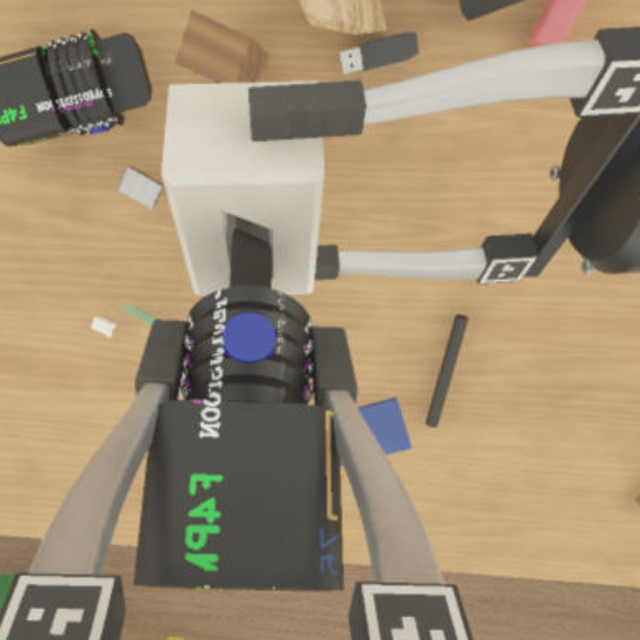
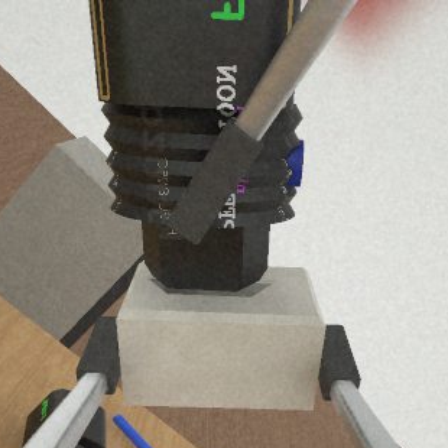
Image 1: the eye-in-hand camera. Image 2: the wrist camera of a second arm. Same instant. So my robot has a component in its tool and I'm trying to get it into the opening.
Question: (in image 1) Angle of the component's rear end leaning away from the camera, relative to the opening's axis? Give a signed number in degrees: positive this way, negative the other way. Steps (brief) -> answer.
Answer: If it were straight, the component would be seen about 57° from end-on
It's seen about 58° from end-on
Its rear end leans 58 - 57 = 1° further from the camera, so its tip points nearer to the camera
Final answer: 1
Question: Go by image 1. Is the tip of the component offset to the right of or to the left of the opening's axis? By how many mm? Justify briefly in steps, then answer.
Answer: Tip at (252, 261), opening at (250, 255)
Gap along the axis ≈ 0.8 mm
Pushed straight in, it lands at (252, 259)
Its miss has a component of 1.3 px to the right
Scale that way ≈ 3.37 px/mm
Offset = 1.3 / 3.37 = 0.4 mm
Final answer: right, 0.4 mm
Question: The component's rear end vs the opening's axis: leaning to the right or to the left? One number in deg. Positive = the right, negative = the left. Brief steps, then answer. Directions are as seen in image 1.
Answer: Tip at (252, 261)
50 mm back along its center line: (245, 424)
If it were straight, that would be at (251, 423)
The difference has a component of 5.8 px to the left
At about 3.81 px/mm, that's 5.8 / 3.81 = 1.5 mm
Its rear end leans asin(1.5 / 50) = 2° that way, so its tip points to the right
Final answer: -2
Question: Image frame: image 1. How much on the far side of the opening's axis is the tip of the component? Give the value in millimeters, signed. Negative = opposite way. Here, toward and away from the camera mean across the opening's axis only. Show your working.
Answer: Image 1: tip at (252, 261), opening at (250, 255)
Image 2: tip at (203, 283), opening at (210, 286)
Let g be the gap along the axis, d the offset away from image 1's camera, and s the offset to the right in image 1
s ≈ 0.4 mm
In image 1 it looks 1.8 mm out along the axis: 0.83 g + 0.55 d = 1.8
In image 2 it looks -2.0 mm across the axis (right is positive): -1.0 d - 0.08 s = -2.0
Solving: g = 0.9 mm, d = 2.0 mm
Final answer: 2.0
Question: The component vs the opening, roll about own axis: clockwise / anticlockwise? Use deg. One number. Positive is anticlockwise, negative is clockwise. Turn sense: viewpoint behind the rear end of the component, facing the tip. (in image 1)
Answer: -4
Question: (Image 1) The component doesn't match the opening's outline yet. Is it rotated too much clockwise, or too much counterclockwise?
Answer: It's rotated too much clockwise.
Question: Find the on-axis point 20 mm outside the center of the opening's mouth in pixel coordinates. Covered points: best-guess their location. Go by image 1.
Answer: (250, 315)
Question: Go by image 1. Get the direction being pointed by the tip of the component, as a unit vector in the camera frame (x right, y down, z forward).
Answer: [0.02, -0.92, 0.40]
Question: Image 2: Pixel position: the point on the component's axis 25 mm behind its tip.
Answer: (203, 202)
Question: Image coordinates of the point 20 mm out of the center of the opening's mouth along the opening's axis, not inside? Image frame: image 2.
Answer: (211, 223)
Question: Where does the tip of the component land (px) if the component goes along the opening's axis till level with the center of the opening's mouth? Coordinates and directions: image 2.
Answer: (203, 286)
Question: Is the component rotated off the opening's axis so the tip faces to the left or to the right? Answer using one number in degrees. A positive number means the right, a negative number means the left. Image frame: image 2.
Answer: 1
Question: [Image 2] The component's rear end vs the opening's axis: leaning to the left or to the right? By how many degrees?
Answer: left, 1 deg
